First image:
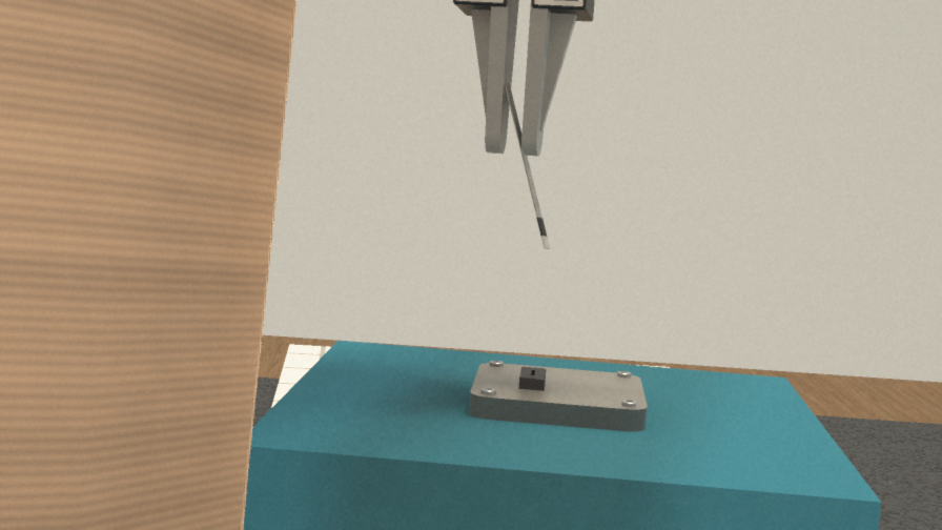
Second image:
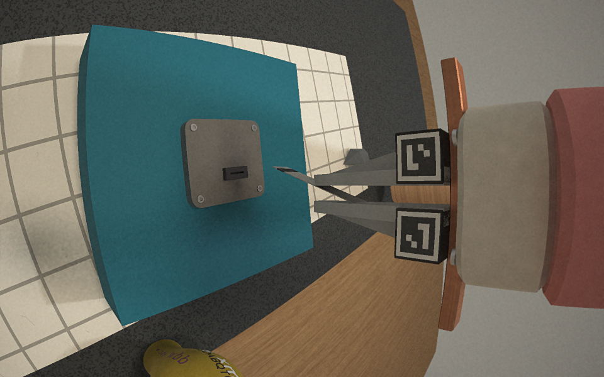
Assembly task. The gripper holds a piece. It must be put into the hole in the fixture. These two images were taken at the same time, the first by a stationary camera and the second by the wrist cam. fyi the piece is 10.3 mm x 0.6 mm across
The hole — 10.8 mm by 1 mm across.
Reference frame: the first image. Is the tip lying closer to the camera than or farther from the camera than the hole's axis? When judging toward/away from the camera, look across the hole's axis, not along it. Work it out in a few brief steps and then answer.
The first image: tip at (547, 248), hole at (533, 372)
The second image: tip at (279, 167), hole at (237, 172)
Let g be the gap along the axis, d the offset away from the first image's camera, and s the offset to the right in the first image
s ≈ 1.3 mm
In the first image it looks 39.1 mm out along the axis: 0.98 g + 0.18 d = 39.1
In the second image it looks 22.8 mm out along the axis: 0.61 g - 0.79 d - 0.03 s = 22.8
Solving: g = 39.6 mm, d = 1.7 mm
So: Farther
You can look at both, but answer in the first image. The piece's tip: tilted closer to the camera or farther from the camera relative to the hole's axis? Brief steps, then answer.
If it were straight, the piece would be seen about 84° from end-on
It's seen about 93° from end-on
Its tail end leans 93 - 84 = 9° farther from the camera, so its tip points closer to the camera
So: Closer
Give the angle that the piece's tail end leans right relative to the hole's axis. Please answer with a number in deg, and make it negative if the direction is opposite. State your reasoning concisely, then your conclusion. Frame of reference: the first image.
Tip at (547, 248)
50 mm back along its center line: (509, 95)
If it were straight, that would be at (559, 89)
The difference has a component of 49.5 px left
At about 3.18 px/mm, that's 49.5 / 3.18 = 15.6 mm
Its tail end leans asin(15.6 / 50) = 18° that way, so its tip points right
So: -18
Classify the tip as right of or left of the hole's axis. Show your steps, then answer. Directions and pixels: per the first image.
Tip at (547, 248), hole at (533, 372)
Gap along the axis ≈ 39.5 mm
Pushed straight in, it lands at (537, 371)
Its miss has a component of 4.2 px right
Scale that way ≈ 3.15 px/mm
Offset = 4.2 / 3.15 = 1.3 mm
So: Right
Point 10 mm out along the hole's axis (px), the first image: (535, 341)
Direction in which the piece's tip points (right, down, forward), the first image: [0.23, 0.97, -0.05]
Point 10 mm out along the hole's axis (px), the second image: (247, 172)
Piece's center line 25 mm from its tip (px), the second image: (311, 181)
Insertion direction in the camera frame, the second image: [-0.76, 0.02, 0.65]
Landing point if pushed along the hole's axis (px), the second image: (235, 171)
